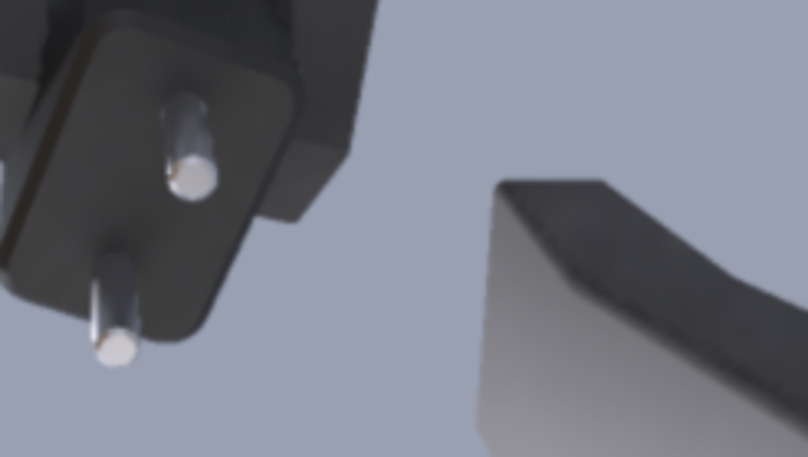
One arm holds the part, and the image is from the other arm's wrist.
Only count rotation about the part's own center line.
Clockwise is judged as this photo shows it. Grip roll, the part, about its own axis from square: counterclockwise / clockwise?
Clockwise
